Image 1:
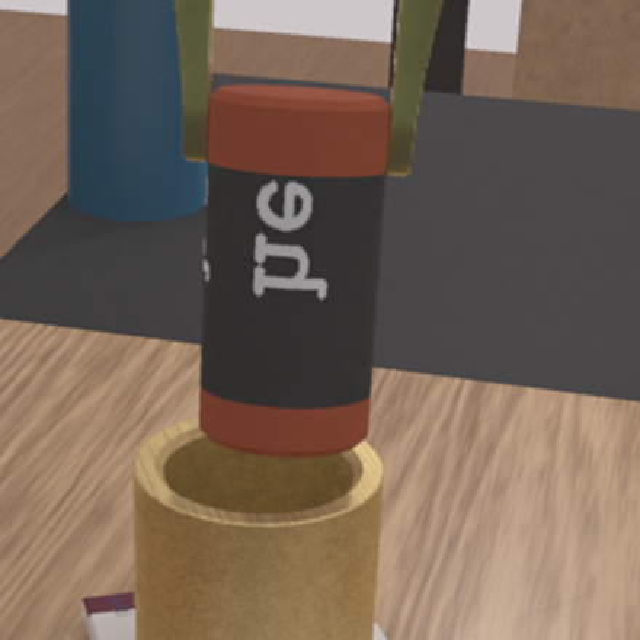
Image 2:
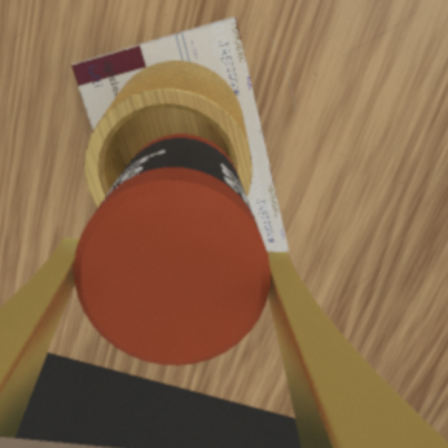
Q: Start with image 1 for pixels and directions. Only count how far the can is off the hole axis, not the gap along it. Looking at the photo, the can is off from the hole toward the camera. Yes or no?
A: Yes

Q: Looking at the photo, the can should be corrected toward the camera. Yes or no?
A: No

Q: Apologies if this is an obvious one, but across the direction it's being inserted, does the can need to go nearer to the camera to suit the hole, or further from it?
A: further

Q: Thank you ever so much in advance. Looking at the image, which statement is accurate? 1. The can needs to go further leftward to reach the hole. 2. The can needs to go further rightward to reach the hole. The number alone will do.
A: 1

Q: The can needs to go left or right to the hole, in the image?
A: Left

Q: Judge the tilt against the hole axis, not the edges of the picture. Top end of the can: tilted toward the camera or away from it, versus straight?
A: Away

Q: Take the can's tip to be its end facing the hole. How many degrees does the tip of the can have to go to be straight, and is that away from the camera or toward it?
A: 10°, away from the camera
